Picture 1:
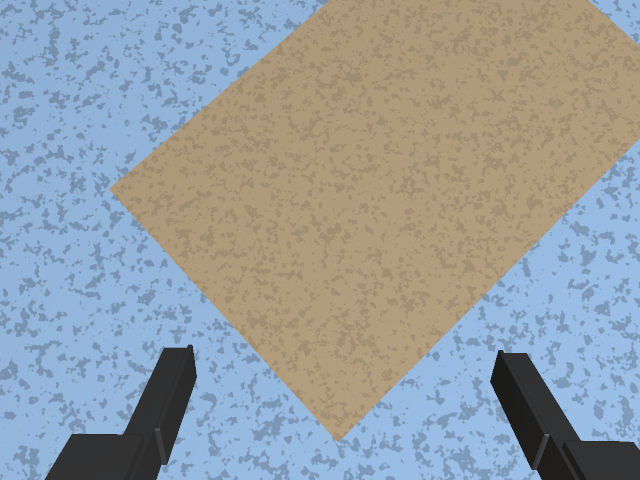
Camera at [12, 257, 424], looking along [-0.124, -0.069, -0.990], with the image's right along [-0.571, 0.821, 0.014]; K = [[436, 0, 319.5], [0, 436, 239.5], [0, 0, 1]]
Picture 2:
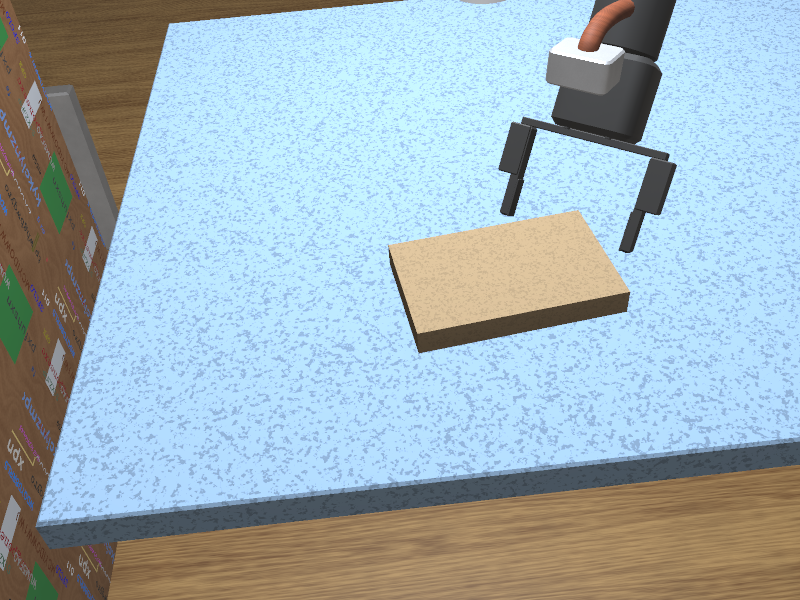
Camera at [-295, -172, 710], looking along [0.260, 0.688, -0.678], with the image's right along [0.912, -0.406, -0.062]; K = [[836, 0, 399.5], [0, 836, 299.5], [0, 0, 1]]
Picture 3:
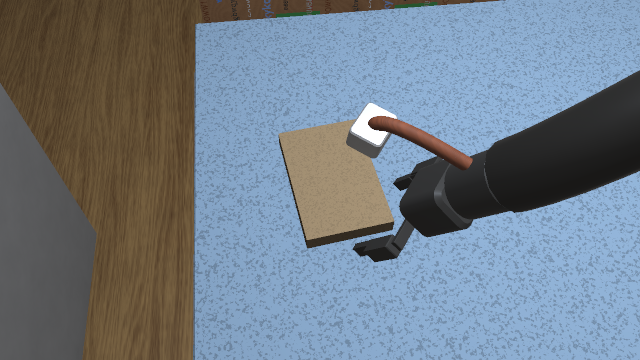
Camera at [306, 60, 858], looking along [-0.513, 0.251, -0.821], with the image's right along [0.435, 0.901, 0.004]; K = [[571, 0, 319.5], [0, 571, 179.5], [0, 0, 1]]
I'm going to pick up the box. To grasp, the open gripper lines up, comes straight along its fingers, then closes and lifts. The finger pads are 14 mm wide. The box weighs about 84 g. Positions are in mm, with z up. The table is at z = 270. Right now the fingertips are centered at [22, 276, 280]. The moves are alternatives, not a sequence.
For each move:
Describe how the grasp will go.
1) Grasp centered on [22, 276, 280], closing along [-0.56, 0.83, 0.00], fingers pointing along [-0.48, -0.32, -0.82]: It slips out as the fingers close.
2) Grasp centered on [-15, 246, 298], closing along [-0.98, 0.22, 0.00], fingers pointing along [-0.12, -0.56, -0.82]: The fingers miss it, and close on air.
